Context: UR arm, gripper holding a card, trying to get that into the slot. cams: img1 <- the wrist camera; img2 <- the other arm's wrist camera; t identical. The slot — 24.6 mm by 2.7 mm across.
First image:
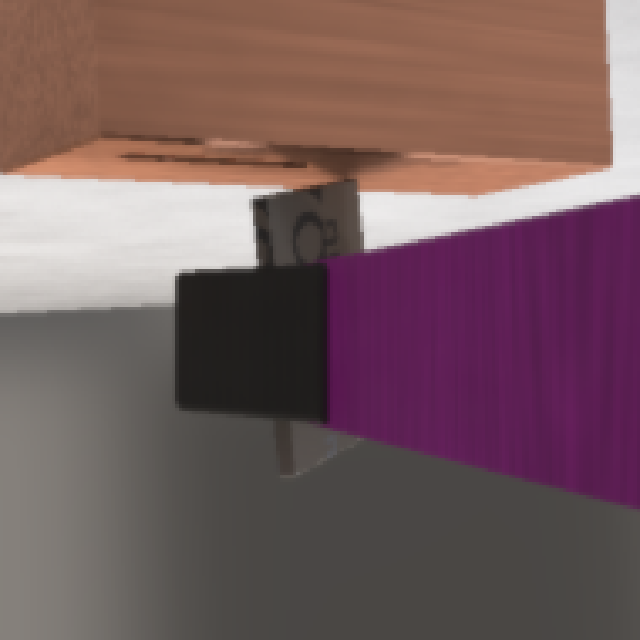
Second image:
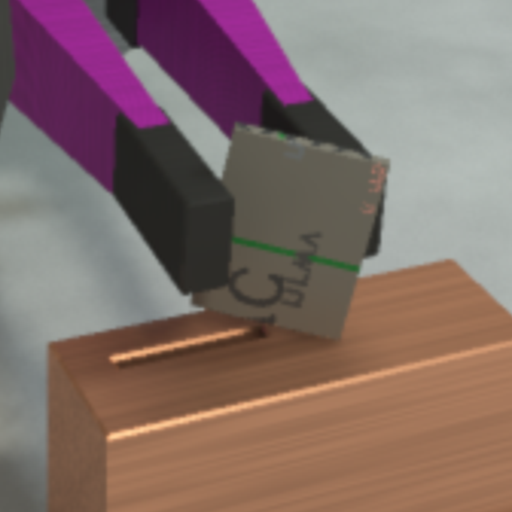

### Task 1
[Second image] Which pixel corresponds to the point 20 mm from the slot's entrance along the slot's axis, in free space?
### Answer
(195, 230)
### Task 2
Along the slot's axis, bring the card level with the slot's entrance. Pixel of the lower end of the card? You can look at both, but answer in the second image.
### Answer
(264, 333)
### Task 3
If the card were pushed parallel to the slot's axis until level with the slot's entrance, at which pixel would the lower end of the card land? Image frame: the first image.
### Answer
(306, 167)
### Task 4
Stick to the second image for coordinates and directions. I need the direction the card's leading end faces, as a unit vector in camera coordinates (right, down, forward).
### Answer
[-0.23, 0.91, 0.35]
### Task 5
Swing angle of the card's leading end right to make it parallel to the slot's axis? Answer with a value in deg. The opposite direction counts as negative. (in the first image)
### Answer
3
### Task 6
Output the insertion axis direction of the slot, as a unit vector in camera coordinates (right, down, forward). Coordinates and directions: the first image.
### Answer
[-0.04, -1.00, 0.04]
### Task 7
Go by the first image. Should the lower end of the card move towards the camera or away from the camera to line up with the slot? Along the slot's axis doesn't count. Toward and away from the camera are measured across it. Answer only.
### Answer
towards
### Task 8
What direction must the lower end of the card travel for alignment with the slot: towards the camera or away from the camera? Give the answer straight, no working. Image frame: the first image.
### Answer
towards
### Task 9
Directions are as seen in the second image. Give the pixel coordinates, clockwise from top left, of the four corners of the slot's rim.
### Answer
(113, 358), (261, 326), (268, 335), (119, 367)
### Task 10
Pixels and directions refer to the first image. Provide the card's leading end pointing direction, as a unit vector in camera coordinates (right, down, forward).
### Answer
[-0.10, -0.98, -0.15]
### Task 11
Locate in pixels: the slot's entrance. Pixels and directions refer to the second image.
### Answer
(192, 346)
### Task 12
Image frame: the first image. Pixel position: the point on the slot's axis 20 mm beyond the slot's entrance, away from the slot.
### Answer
(229, 337)
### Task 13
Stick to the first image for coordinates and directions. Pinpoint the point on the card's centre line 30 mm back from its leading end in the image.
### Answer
(331, 435)
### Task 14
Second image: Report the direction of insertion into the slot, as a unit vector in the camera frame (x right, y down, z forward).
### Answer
[-0.05, 0.95, 0.32]
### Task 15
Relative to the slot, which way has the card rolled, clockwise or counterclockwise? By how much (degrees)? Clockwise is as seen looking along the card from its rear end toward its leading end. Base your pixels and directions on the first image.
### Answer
clockwise, 29°
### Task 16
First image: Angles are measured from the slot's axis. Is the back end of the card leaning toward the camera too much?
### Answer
No
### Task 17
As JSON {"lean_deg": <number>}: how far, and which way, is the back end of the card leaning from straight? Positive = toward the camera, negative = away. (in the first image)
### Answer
{"lean_deg": -11}
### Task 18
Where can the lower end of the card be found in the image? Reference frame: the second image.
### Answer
(265, 320)
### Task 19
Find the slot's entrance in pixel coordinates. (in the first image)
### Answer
(222, 161)
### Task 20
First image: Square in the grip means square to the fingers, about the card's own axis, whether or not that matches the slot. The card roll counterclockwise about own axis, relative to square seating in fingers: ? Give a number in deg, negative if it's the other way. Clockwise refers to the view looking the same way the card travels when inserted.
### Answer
-29
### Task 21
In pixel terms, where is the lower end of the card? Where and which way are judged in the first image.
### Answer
(307, 187)
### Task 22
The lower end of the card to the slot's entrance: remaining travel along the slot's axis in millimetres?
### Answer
2.4 mm
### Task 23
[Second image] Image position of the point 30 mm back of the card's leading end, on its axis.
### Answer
(309, 154)
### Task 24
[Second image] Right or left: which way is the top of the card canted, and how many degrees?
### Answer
Right, 11 degrees
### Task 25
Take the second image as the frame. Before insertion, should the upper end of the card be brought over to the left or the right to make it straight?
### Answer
left
